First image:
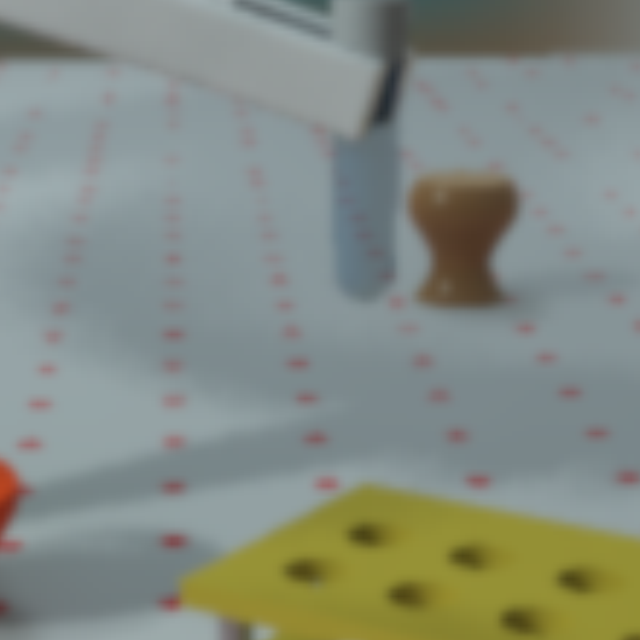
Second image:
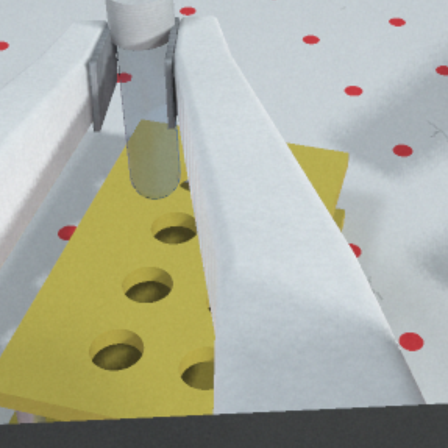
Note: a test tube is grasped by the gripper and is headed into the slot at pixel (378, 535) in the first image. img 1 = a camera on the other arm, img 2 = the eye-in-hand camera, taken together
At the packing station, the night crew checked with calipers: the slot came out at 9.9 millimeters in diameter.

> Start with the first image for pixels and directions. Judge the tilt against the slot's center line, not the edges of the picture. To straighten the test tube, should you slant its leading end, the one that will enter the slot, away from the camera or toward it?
away
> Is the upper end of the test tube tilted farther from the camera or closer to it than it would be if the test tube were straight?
farther
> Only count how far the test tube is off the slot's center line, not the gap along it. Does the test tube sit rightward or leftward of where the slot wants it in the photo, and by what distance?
Leftward, 2.5 mm
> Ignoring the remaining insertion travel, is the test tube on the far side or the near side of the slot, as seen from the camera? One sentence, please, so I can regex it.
It is on the near side.
